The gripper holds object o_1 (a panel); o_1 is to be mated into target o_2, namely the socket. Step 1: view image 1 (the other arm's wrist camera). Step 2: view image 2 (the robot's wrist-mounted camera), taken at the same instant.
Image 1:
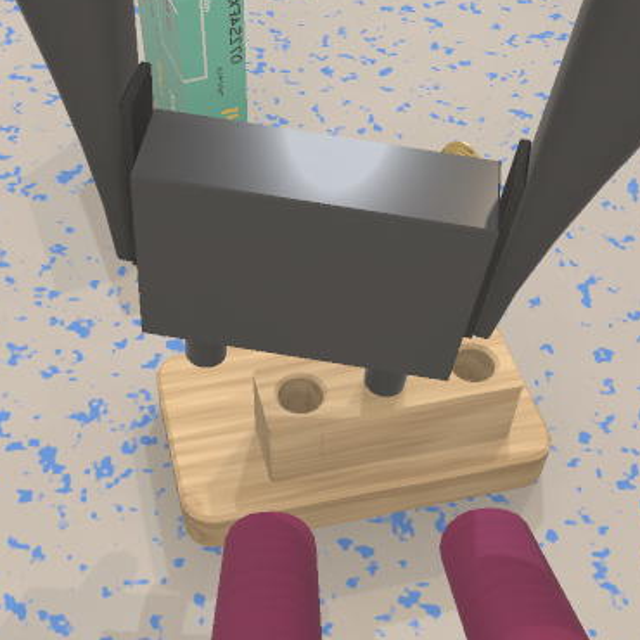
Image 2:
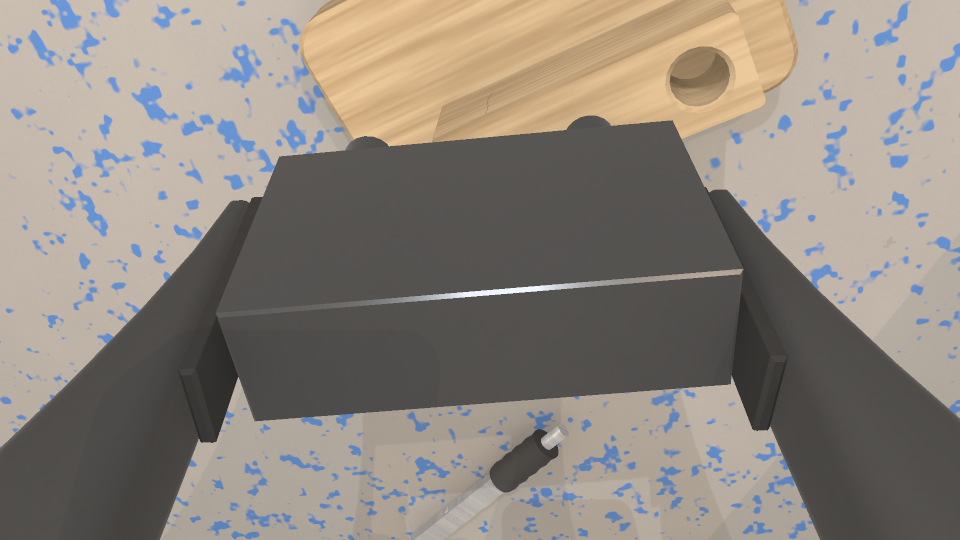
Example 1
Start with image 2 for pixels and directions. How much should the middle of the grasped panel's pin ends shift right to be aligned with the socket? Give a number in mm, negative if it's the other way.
18.6
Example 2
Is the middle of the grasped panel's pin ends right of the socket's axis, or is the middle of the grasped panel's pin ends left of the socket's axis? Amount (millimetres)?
Left, 18.6 mm
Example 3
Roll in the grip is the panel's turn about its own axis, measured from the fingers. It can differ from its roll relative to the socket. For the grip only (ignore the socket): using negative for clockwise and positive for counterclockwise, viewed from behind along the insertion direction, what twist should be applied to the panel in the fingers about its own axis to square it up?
-4°
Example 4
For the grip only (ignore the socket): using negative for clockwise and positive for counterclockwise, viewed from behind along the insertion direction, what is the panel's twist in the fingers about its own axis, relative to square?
4°
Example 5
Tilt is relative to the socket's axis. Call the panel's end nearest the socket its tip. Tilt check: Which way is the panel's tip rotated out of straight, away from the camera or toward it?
The tip is rotated 2° toward the camera.
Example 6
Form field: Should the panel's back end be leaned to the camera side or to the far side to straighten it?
The back end should be leaned 2° to the camera side.
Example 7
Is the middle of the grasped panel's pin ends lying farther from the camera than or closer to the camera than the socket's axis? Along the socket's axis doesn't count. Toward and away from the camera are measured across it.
Farther
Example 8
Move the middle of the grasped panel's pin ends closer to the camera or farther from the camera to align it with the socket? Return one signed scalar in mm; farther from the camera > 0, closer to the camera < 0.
-3.4
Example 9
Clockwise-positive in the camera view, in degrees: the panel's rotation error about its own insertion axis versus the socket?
21°
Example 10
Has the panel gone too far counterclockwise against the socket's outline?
No
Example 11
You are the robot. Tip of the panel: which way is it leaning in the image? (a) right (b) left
b
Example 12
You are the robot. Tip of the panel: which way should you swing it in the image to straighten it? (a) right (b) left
a
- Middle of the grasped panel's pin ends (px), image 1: [294, 367]
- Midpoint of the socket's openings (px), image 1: [387, 377]
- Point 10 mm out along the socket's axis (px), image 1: [392, 344]
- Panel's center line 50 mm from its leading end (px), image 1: [319, 174]
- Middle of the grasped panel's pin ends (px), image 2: [478, 147]
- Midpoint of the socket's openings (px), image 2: [592, 125]
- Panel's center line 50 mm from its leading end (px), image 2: [482, 344]
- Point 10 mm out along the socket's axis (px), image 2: [595, 151]
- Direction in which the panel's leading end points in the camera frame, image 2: [-0.01, -0.58, 0.82]
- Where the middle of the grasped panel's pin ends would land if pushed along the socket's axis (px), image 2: [479, 142]
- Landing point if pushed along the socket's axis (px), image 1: [294, 374]
